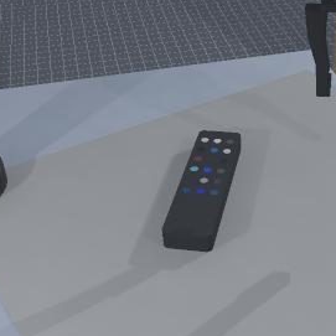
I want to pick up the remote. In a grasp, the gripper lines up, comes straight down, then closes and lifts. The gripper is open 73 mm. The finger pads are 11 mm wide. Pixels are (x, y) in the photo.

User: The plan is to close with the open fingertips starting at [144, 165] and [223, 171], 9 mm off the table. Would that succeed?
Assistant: No
